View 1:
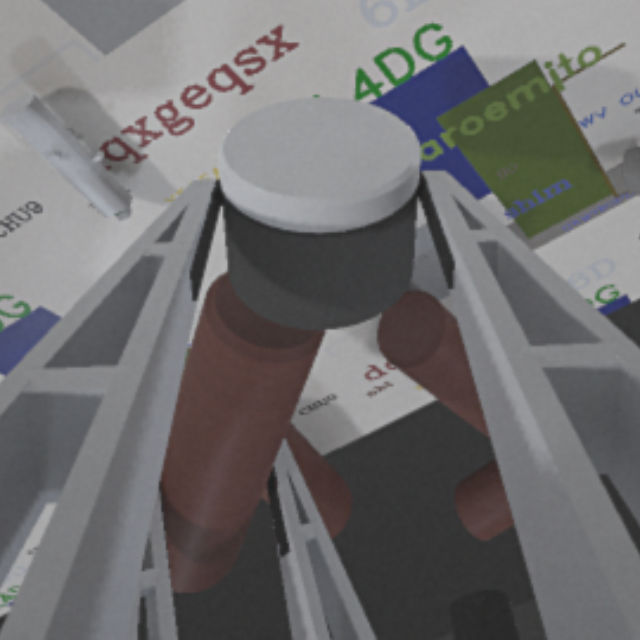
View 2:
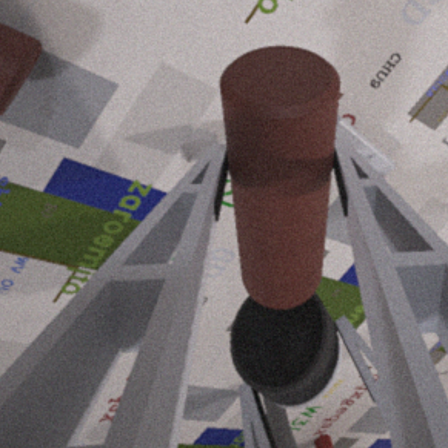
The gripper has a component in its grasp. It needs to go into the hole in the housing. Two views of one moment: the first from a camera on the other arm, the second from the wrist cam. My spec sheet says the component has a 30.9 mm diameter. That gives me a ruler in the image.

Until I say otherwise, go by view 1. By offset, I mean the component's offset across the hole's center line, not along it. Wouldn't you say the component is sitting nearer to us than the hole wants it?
No

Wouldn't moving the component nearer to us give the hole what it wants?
Yes
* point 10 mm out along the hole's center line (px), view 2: [270, 321]
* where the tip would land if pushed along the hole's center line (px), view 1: [264, 233]
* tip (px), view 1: [268, 304]
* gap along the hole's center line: 21.6 mm

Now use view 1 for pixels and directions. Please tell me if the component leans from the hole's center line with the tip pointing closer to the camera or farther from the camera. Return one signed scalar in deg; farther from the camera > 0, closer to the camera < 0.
0
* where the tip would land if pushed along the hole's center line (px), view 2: [296, 291]
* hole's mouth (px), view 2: [277, 330]
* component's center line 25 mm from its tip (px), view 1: [244, 376]
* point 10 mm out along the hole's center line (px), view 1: [321, 293]
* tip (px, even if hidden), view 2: [282, 270]

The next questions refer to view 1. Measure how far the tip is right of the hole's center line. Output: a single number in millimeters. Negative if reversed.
-12.4

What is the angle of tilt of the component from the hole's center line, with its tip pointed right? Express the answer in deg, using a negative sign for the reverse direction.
17
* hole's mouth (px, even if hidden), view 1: [320, 258]

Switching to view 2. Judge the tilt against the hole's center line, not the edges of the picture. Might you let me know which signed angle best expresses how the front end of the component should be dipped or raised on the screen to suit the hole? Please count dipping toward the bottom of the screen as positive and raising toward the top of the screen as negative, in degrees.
-7°

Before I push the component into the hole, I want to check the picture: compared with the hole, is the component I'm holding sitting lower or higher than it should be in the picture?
higher

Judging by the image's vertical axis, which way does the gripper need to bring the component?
Down
